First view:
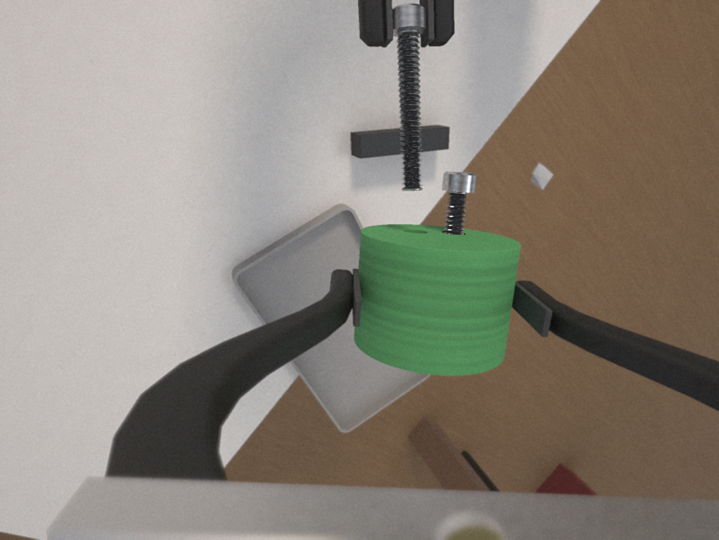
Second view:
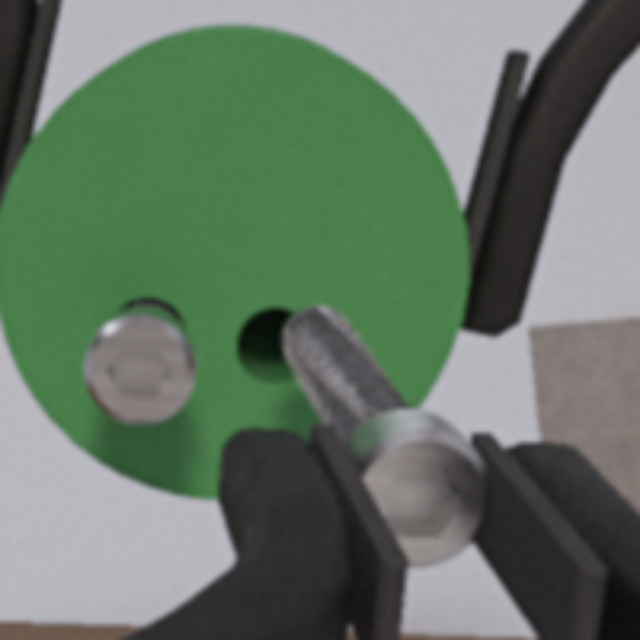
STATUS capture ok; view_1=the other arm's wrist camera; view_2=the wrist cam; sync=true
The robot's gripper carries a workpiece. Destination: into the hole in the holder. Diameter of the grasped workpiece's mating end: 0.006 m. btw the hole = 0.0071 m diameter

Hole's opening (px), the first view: (415, 231)
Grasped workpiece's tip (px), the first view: (412, 190)
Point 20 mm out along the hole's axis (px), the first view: (421, 159)
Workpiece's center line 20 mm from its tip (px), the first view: (410, 113)
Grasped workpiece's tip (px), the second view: (315, 338)
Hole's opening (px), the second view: (275, 345)
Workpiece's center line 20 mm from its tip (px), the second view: (355, 399)
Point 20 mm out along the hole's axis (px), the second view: (280, 389)
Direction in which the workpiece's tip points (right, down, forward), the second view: [-0.02, -0.28, 0.96]
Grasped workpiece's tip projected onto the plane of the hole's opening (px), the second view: (310, 315)
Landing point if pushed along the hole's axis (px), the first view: (408, 232)
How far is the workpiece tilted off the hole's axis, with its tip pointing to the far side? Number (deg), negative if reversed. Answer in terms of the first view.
-1
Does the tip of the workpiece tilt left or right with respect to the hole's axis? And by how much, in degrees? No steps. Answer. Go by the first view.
7° right
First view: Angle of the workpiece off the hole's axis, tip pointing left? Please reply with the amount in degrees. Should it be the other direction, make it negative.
-7
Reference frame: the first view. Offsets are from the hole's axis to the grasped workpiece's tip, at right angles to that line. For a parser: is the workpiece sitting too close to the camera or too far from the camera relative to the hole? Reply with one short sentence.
It is too close to the camera.
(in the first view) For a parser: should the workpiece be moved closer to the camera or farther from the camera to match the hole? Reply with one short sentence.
It should be moved farther from the camera.
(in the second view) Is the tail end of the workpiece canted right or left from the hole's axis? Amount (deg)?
6° right
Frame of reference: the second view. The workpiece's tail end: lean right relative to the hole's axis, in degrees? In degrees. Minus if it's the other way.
6
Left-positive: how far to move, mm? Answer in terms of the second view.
3.1 mm
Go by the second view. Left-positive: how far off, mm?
-3.1 mm
